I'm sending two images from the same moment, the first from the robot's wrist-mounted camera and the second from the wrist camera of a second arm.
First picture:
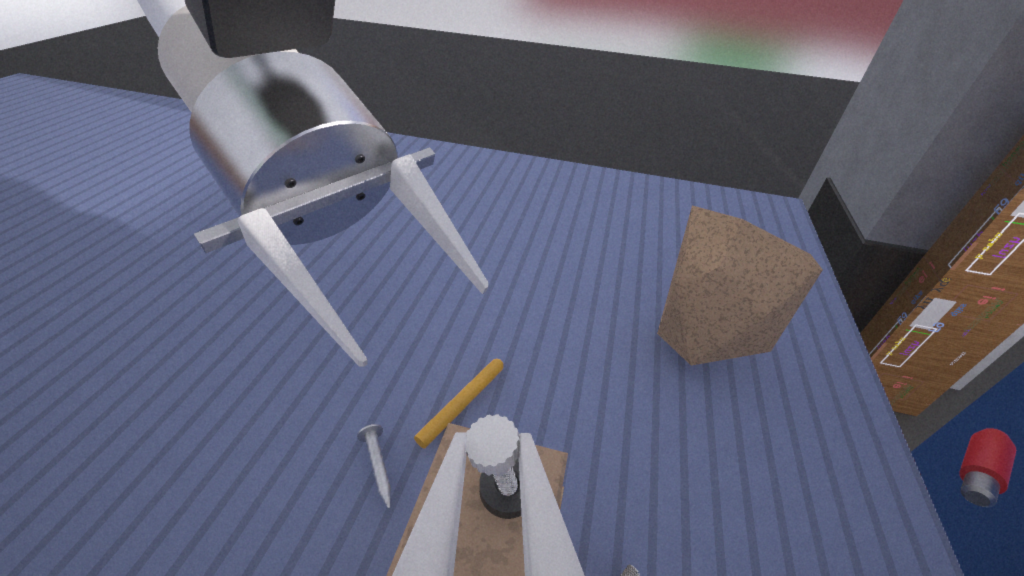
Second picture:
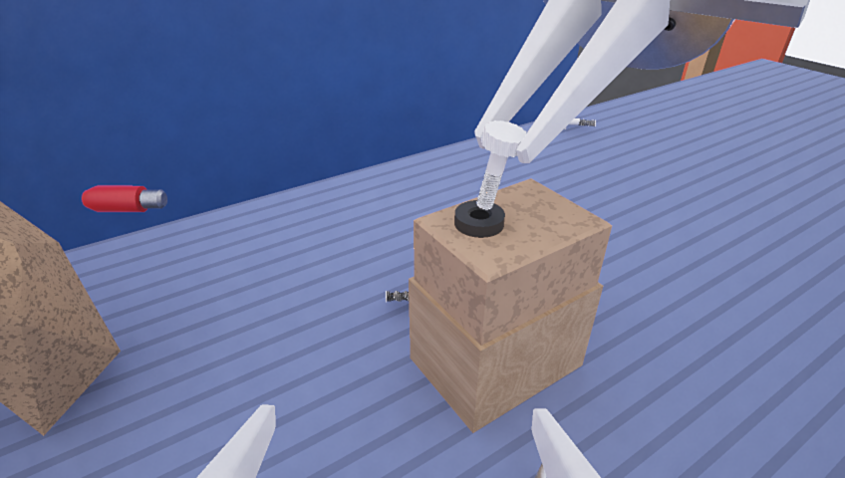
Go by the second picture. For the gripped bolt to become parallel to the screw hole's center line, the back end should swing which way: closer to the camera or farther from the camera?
Farther

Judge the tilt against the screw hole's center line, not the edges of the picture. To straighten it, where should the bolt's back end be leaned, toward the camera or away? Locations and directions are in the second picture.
It should be leaned away from the camera.

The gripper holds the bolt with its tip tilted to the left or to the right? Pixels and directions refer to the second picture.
The tip is tilted to the left.

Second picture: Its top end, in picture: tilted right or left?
right

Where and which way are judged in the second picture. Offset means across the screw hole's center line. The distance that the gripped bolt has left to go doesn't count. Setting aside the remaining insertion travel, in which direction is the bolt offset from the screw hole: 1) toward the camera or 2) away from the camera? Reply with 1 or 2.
2

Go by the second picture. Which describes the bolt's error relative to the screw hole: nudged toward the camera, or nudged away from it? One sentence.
It's nudged away from the camera.
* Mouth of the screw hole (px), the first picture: (508, 482)
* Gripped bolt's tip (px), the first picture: (508, 485)
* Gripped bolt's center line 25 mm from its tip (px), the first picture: (494, 447)
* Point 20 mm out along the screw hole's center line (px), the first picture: (511, 449)
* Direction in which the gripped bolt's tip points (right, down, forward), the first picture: [0.13, 0.71, 0.69]
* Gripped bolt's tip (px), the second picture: (484, 204)
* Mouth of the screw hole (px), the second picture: (479, 212)
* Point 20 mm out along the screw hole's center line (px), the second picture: (483, 162)
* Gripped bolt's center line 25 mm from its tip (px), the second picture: (502, 144)
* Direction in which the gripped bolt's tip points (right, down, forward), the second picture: [-0.17, 0.75, 0.64]
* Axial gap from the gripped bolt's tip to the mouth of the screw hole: 2 mm
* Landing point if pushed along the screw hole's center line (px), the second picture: (483, 210)
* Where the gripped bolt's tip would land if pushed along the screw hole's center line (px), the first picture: (508, 489)

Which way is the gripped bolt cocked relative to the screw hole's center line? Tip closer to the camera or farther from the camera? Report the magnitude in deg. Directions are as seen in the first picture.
Farther, 3.1 deg

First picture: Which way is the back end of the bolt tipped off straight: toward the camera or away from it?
The back end is tipped toward the camera.
